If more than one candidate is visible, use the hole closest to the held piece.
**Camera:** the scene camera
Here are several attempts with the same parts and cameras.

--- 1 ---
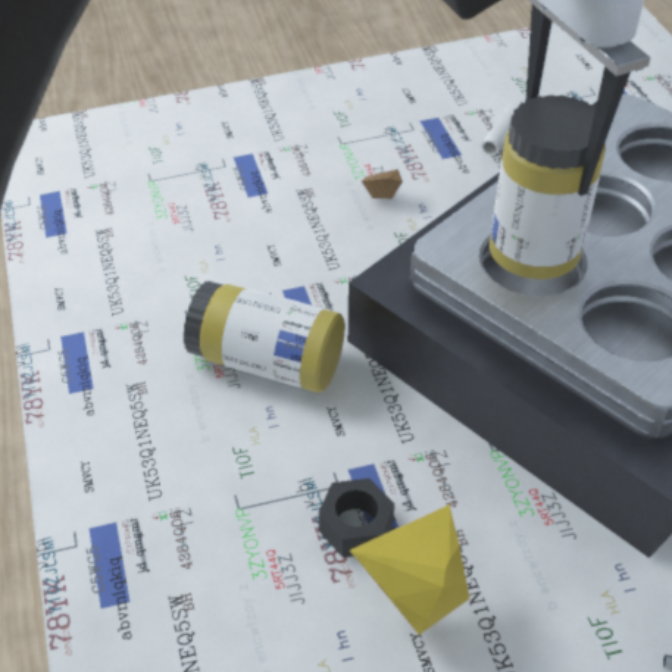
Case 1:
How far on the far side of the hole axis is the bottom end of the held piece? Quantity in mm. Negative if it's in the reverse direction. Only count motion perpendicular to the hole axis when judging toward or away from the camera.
0
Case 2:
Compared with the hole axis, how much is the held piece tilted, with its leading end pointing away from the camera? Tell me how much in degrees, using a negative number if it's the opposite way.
0
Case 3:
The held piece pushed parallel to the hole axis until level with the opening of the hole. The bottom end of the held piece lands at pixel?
x=532, y=258

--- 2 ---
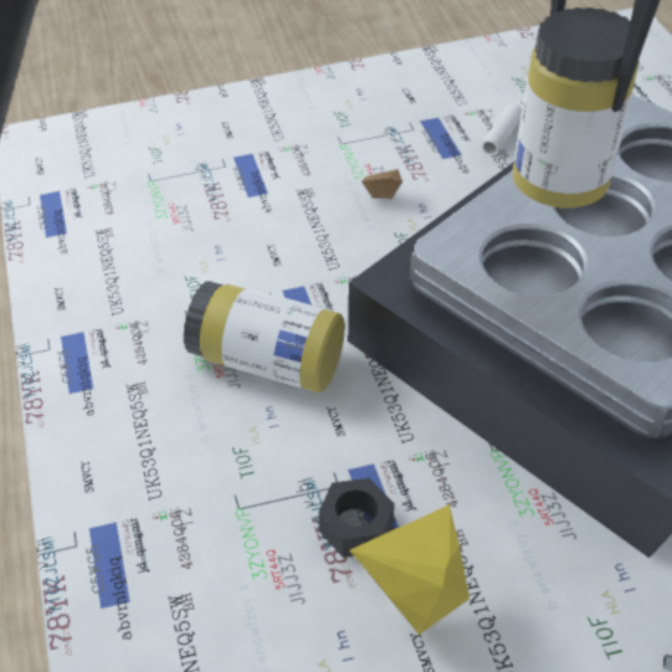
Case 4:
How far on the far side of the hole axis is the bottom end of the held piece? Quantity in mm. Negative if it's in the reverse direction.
6
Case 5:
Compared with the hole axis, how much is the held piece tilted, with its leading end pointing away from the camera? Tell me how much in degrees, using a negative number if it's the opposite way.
0
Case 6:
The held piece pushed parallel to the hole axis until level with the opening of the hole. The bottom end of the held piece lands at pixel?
x=545, y=254

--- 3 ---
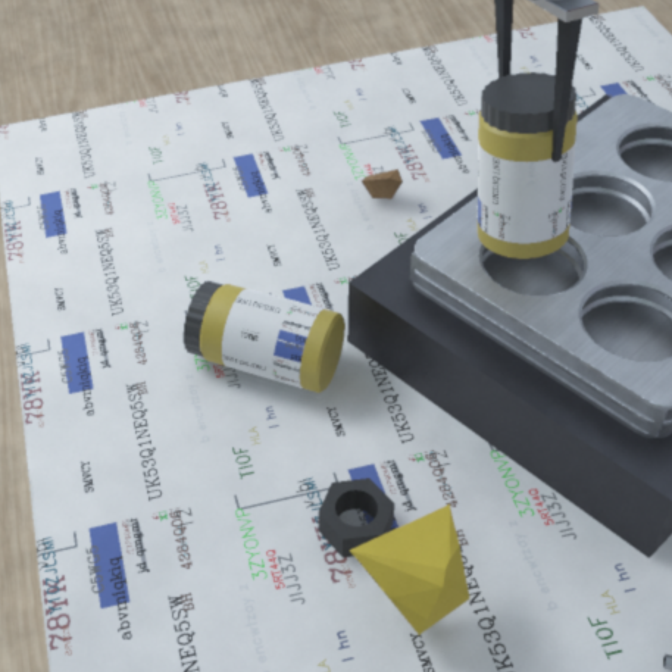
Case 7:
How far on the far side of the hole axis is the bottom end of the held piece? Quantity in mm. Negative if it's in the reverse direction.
6
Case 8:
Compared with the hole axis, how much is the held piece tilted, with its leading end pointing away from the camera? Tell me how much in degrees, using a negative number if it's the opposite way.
-7
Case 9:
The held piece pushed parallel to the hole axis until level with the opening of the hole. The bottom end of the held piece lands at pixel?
x=520, y=249

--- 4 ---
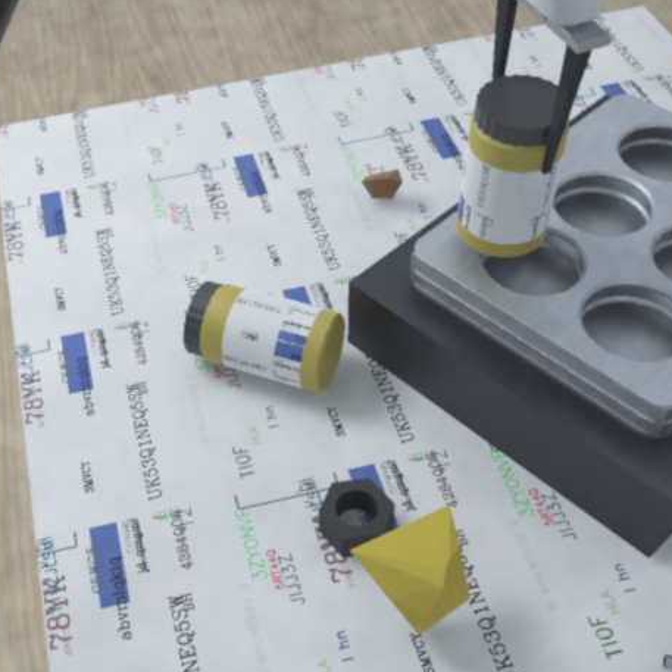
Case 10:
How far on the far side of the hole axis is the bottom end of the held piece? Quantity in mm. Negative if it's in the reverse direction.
10
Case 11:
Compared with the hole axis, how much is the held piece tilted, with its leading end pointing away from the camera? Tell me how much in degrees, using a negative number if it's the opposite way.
0
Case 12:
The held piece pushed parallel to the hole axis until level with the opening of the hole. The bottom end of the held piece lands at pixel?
x=497, y=242

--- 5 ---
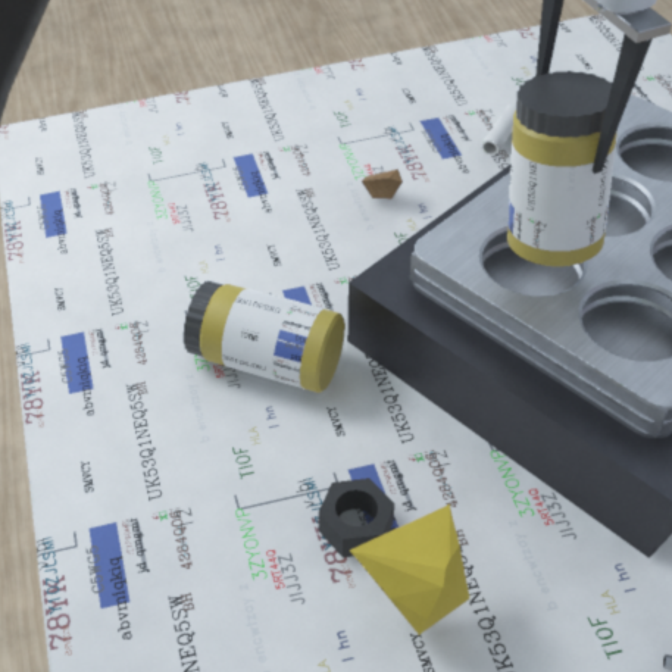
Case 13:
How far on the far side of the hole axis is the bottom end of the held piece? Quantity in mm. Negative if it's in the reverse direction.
-13
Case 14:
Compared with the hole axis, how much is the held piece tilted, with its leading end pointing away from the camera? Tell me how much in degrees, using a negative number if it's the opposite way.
-6
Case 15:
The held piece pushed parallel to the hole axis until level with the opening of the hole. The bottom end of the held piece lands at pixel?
x=547, y=276

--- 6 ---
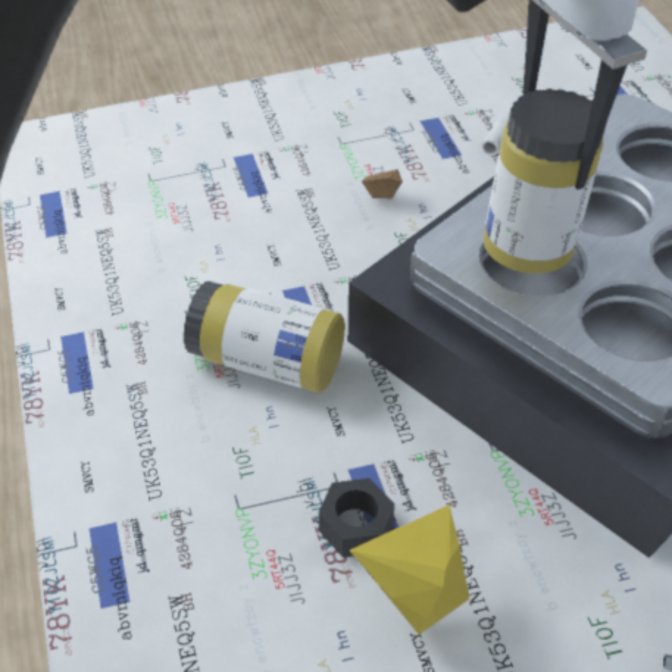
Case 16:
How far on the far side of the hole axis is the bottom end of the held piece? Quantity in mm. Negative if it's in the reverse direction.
1
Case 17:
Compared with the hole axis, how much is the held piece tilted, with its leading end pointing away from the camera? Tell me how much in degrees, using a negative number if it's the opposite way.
-1
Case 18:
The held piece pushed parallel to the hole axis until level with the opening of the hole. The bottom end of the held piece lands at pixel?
x=525, y=255

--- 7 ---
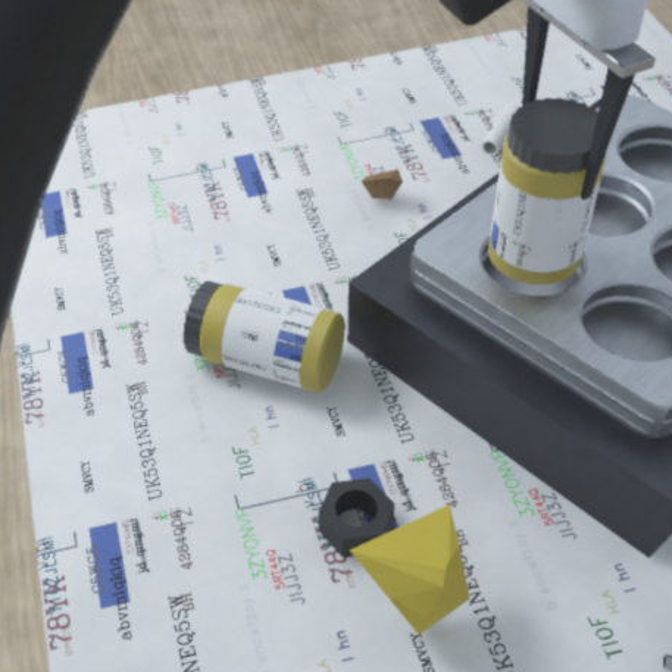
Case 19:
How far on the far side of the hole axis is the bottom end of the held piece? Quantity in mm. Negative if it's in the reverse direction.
-9
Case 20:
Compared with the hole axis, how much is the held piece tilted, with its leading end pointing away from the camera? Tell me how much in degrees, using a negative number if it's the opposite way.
0
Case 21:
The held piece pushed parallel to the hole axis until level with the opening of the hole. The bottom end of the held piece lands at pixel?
x=531, y=268
